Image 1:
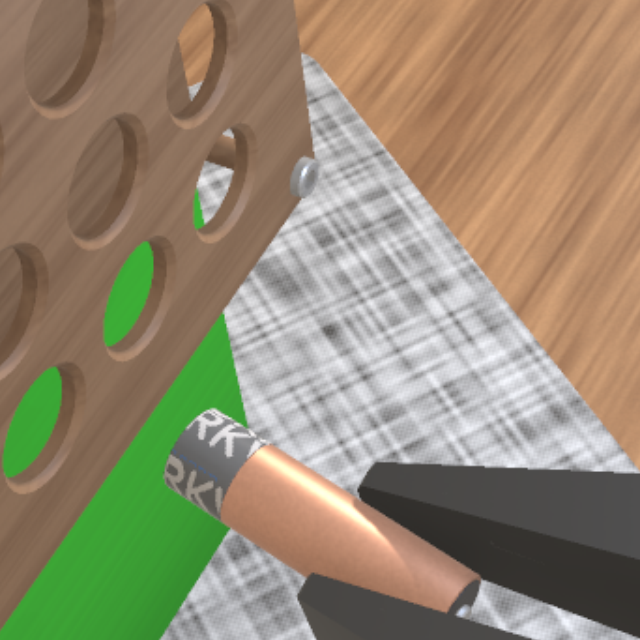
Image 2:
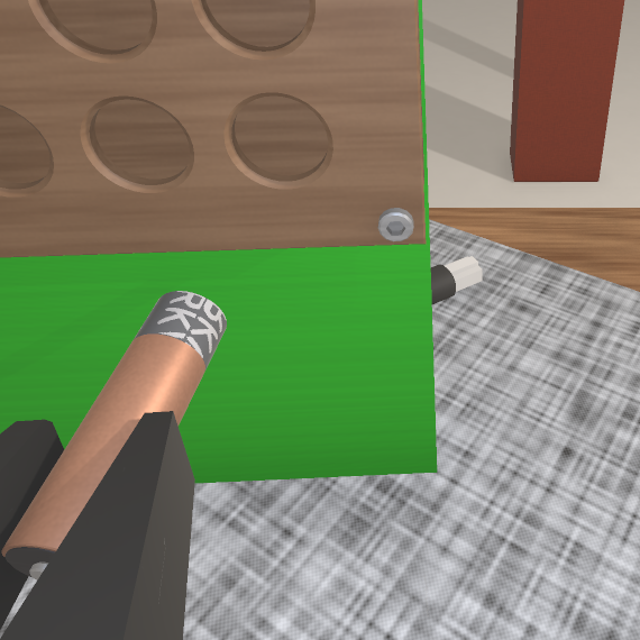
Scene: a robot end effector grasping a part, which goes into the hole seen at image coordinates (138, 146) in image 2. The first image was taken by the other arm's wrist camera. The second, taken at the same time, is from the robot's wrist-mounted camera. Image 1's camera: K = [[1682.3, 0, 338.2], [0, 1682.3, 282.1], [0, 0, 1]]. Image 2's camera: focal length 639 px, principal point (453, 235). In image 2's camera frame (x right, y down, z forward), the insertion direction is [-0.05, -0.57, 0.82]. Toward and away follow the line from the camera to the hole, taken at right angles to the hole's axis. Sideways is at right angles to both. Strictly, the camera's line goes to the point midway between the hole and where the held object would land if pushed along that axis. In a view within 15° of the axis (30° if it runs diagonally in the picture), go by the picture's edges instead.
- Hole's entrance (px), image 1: (141, 299)
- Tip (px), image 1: (191, 447)
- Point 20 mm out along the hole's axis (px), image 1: (264, 345)
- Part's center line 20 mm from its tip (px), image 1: (292, 512)
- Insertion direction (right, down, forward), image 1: [-0.88, -0.31, 0.35]
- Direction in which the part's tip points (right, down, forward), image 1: [-0.81, -0.47, 0.35]
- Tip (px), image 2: (192, 314)
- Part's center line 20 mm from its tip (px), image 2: (147, 396)
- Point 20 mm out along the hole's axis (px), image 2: (89, 209)
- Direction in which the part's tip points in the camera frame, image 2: [0.10, -0.64, 0.76]
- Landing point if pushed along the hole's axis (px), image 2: (194, 310)
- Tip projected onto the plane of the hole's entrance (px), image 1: (184, 444)
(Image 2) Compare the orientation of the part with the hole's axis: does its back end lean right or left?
Left
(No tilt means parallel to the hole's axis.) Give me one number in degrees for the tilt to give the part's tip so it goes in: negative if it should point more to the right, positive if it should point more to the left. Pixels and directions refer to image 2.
+3.8°
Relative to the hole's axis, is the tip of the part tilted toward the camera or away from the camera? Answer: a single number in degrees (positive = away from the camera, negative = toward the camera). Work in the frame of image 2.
-9.3
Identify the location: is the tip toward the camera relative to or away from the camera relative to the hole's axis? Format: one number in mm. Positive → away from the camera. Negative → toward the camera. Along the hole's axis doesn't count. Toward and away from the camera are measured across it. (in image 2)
29.9
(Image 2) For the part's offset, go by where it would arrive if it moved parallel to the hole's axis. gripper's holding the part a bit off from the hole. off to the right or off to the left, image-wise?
to the right
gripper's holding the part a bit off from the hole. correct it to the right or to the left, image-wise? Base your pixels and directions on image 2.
to the left
